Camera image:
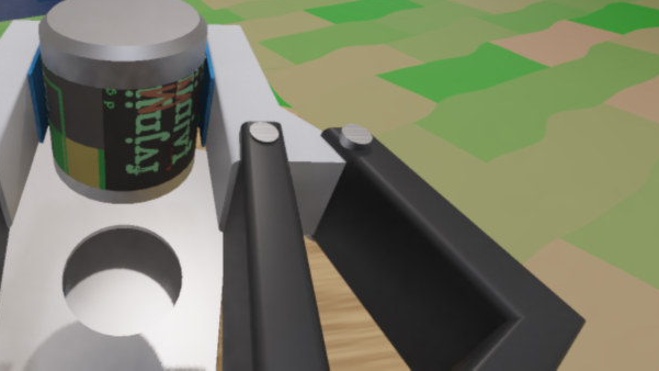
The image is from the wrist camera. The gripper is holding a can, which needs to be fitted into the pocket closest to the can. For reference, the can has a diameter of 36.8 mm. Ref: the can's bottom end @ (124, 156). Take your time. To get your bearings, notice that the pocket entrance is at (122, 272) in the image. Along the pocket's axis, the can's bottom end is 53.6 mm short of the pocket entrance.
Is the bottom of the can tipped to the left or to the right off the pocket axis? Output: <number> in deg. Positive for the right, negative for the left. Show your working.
Bottom at (124, 156)
30 mm back along its center line: (124, 55)
If it were straight, that would be at (124, 55)
The difference has a component of 0.0 px to the left
At about 4.36 px/mm, that's 0.0 / 4.36 = 0.0 mm
Its upper end leans asin(0.0 / 30) = 0° that way
Answer: 0

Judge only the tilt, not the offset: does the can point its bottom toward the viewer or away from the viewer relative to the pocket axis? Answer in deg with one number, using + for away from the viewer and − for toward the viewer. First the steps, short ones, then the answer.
Bottom at (124, 156)
30 mm back along its center line: (124, 55)
If it were straight, that would be at (124, 55)
The difference has a component of 0.0 px away from the viewer
At about 1.95 px/mm, that's 0.0 / 1.95 = 0.0 mm
Its upper end leans asin(0.0 / 30) = 0° that way
Answer: 0

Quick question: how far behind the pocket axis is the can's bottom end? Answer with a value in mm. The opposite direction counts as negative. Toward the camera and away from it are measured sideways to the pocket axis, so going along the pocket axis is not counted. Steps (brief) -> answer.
Bottom at (124, 156), pocket at (122, 272)
Gap along the axis ≈ 53.6 mm
Pushed straight in, it lands at (125, 282)
Its miss has a component of 9.9 px toward the viewer
Scale that way ≈ 2.77 px/mm
Offset = 9.9 / 2.77 = 3.6 mm
Answer: -3.6

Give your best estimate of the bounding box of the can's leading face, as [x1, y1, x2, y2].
[62, 120, 186, 203]

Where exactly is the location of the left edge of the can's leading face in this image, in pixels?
(62, 158)

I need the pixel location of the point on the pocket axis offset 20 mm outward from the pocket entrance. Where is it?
(122, 232)

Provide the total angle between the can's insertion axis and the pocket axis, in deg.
0
